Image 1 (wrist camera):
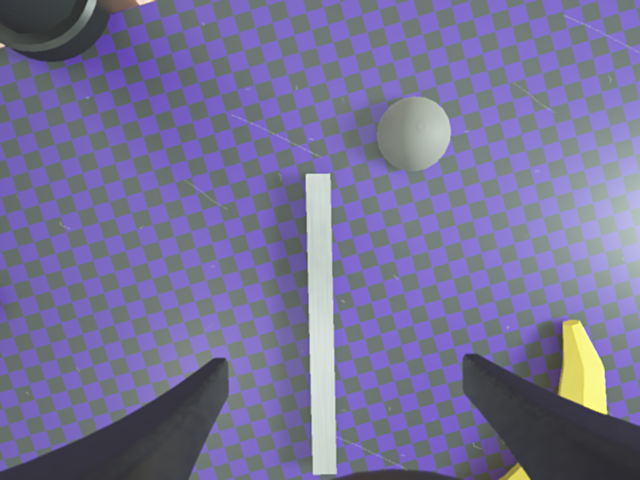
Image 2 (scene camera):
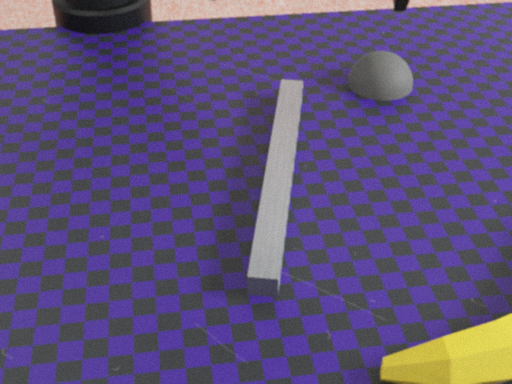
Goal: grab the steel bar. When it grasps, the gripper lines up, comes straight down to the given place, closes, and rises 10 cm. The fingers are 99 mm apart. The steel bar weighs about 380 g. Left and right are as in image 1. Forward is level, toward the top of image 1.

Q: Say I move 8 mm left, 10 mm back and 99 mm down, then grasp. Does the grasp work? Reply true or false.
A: false

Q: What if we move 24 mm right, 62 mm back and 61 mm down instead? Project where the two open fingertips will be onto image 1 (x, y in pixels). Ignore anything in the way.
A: (294, 436) and (461, 433)

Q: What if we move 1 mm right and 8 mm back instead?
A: (230, 395) and (463, 391)
